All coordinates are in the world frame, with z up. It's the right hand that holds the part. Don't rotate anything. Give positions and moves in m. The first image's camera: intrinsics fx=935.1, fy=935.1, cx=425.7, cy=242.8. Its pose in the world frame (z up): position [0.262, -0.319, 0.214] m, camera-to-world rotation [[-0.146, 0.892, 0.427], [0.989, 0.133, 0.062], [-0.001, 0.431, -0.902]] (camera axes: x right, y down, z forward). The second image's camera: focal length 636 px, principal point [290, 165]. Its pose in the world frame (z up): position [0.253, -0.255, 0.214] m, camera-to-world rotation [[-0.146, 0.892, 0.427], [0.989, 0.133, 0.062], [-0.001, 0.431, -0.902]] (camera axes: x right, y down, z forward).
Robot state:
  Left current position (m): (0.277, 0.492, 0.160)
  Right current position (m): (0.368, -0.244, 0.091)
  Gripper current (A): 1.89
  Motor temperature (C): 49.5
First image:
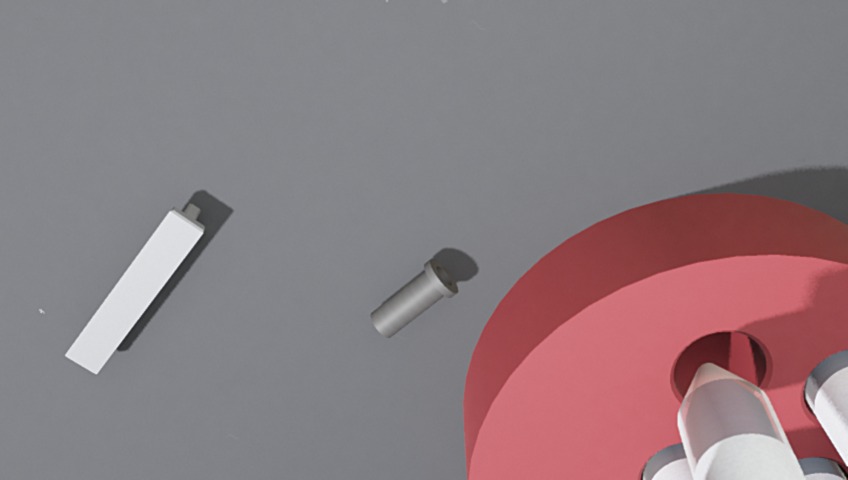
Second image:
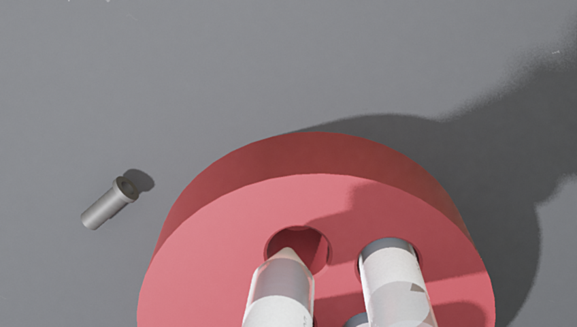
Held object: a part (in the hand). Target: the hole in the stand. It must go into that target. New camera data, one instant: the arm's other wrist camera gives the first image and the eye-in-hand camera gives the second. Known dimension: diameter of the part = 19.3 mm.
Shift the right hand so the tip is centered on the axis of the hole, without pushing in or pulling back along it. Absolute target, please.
(0.369, -0.240, 0.091)
